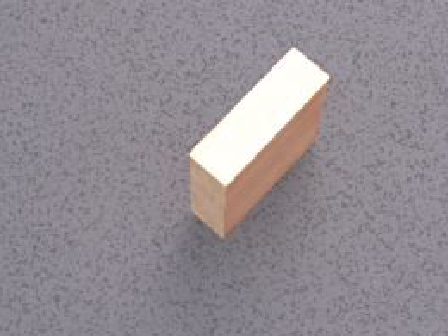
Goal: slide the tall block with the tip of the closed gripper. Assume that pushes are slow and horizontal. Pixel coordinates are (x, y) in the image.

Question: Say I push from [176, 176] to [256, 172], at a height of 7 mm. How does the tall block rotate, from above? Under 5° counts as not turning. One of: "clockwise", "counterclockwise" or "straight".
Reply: counterclockwise
